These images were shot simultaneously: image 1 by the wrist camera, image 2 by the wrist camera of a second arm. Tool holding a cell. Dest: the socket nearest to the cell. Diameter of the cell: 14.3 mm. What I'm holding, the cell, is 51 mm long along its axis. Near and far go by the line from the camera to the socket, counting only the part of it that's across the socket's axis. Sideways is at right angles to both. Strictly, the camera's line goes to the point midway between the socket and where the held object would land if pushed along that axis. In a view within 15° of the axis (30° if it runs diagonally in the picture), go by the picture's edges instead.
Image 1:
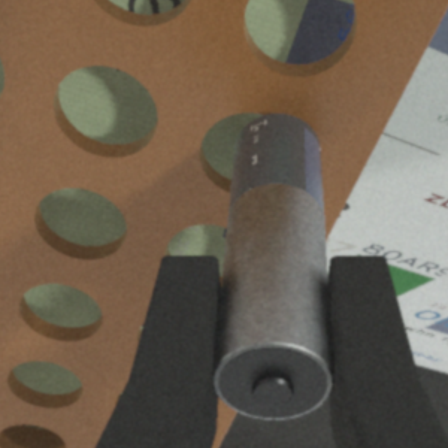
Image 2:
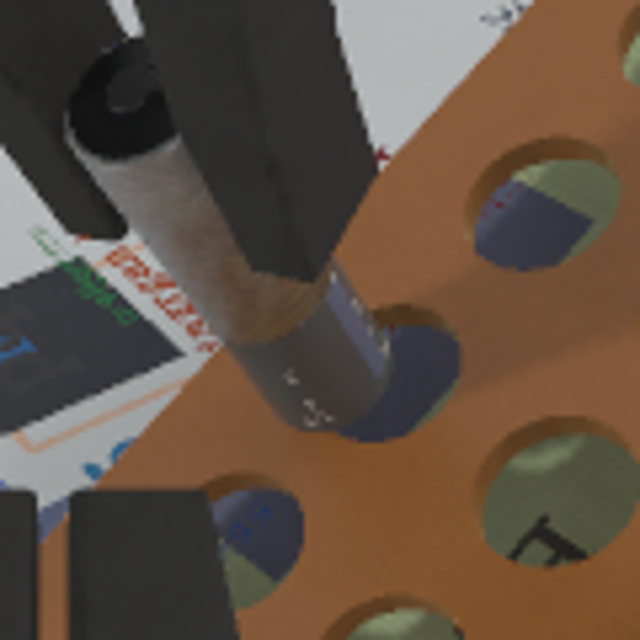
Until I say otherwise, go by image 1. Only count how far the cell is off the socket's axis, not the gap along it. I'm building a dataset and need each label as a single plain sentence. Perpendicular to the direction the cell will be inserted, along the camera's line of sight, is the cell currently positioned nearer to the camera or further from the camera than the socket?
It is positioned nearer to the camera.

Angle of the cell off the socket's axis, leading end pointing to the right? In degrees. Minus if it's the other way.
1

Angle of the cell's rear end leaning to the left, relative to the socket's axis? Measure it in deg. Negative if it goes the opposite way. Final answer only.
1

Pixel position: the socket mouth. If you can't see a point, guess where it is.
[249, 156]

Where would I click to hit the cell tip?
[277, 150]

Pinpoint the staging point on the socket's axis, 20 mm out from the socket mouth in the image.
[245, 230]

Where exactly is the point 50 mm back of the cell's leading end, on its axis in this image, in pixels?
[272, 385]

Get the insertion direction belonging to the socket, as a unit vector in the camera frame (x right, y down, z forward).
[0.00, -0.69, 0.72]

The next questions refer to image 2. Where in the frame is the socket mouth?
[385, 372]

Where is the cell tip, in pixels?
[328, 375]

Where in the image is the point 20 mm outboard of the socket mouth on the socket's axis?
[320, 274]

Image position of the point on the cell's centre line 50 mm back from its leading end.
[136, 95]

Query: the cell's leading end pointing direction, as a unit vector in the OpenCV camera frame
[0.45, 0.39, 0.80]

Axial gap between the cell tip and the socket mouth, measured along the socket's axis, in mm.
2.3 mm

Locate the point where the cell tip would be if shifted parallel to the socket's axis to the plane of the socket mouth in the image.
[336, 385]

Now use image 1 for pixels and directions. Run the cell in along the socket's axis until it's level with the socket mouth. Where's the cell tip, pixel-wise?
[277, 142]
